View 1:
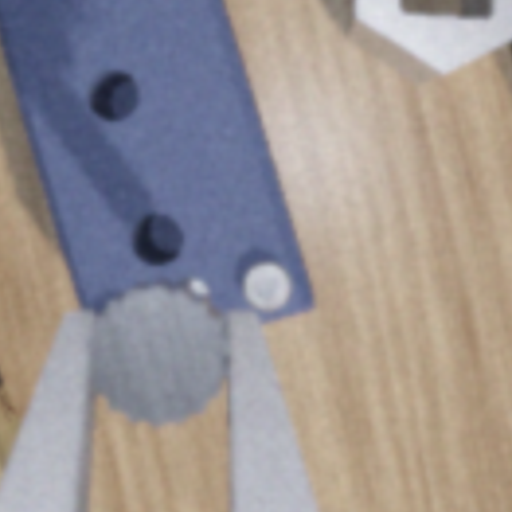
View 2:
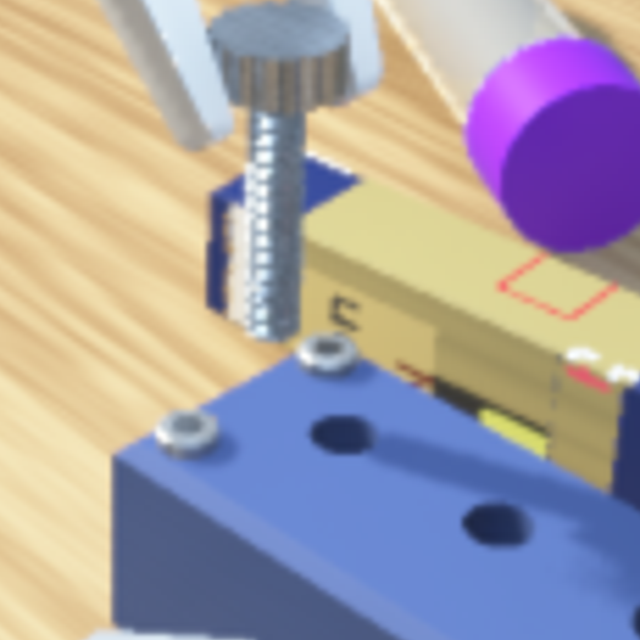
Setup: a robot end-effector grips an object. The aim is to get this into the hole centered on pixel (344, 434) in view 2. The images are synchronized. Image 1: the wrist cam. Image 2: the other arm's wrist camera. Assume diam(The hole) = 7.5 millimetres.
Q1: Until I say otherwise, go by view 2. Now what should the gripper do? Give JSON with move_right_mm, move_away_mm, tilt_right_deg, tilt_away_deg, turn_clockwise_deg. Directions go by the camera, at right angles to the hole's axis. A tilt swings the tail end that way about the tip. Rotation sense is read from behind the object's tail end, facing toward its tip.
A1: {"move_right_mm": 8.2, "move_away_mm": -3.1, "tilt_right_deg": 2, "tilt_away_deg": -1, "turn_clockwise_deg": 0}
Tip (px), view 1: (187,299)
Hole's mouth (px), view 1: (157,240)
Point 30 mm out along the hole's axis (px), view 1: (122,261)
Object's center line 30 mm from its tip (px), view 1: (161,349)
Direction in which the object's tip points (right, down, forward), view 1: [0.10, -0.05, 0.99]
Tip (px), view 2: (272,329)
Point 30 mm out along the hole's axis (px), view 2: (361,184)
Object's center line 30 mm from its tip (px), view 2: (278,68)
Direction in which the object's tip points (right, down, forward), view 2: [-0.04, 0.91, 0.41]
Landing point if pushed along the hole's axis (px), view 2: (268,413)
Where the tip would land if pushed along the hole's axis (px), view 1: (195,289)

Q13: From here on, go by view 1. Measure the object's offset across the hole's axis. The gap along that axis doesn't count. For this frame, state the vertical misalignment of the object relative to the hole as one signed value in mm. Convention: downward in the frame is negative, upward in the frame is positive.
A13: -7 mm

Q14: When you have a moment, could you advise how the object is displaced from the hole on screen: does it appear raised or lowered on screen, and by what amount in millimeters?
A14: Lowered, 7 mm

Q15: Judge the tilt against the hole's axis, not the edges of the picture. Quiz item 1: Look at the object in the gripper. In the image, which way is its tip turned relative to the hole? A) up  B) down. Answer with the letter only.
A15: A

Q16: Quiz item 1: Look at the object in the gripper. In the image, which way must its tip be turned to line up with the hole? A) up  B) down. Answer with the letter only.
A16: B
